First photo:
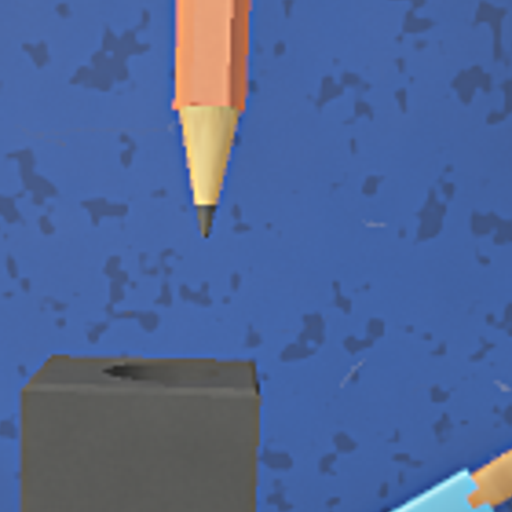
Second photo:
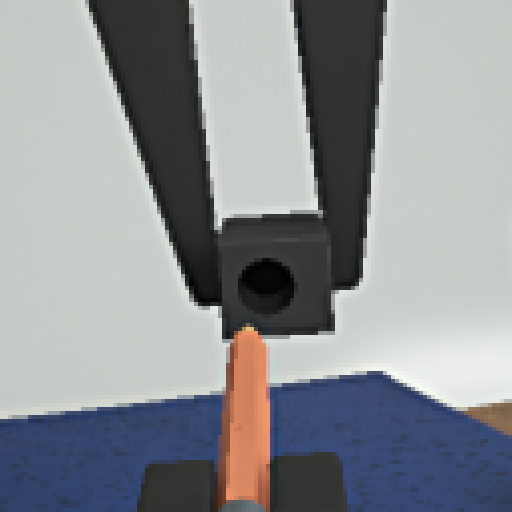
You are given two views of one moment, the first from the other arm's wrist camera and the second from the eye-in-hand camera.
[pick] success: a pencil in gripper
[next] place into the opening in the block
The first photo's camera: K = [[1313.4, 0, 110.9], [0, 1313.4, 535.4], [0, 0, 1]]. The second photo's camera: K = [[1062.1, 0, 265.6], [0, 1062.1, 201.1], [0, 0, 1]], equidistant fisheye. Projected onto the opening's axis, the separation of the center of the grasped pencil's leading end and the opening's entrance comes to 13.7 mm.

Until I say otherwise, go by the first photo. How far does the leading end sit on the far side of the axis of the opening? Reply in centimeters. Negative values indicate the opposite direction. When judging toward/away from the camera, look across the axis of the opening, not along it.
0.5
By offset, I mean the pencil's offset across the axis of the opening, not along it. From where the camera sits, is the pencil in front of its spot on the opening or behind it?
behind
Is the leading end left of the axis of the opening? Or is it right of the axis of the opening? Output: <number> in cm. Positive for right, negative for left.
0.4
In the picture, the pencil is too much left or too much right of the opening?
Too much right
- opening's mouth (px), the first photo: (162, 371)
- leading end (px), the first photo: (205, 236)
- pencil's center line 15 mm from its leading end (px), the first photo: (210, 88)
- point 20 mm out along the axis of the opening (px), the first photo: (167, 174)
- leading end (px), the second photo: (248, 325)
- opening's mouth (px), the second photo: (266, 287)
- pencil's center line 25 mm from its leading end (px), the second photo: (247, 371)
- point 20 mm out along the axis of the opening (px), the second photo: (267, 305)
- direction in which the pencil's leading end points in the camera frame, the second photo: [-0.01, -0.20, 0.98]
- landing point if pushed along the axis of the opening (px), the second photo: (249, 311)
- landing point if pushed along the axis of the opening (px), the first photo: (200, 365)
